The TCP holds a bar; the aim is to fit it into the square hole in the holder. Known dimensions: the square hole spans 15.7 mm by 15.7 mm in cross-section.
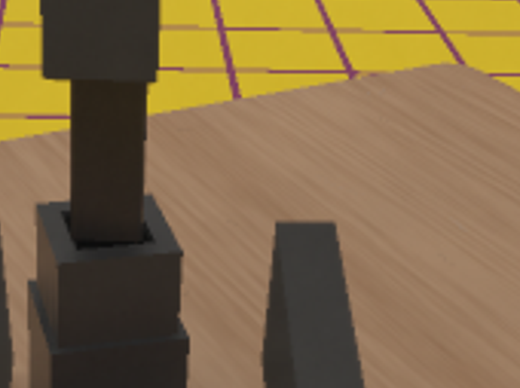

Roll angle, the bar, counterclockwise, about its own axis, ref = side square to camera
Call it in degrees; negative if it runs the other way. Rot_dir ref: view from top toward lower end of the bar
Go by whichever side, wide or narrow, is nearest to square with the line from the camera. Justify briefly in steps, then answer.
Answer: Across its lower end, its midline runs from [73, 222] to [142, 225]
Square to the camera, that would run from [73, 223] to [142, 224]
So it's rolled about 2° clockwise
Answer: -2
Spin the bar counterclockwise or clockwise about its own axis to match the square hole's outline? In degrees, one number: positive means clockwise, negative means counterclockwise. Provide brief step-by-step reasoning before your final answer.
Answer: Across its lower end, its midline runs from [73, 222] to [142, 225]
Matched to the square hole, that would run from [73, 226] to [141, 220]
So it's rolled about 15° clockwise
Answer: -15
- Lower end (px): [108, 223]
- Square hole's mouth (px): [106, 226]
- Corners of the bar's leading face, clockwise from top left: [75, 206], [143, 208], [141, 242], [70, 239]
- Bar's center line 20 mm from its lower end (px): [109, 139]
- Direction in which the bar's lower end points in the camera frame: [-0.03, 0.85, 0.52]
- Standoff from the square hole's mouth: 0.7 mm
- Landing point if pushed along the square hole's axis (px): [108, 226]
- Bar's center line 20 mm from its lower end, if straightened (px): [109, 139]
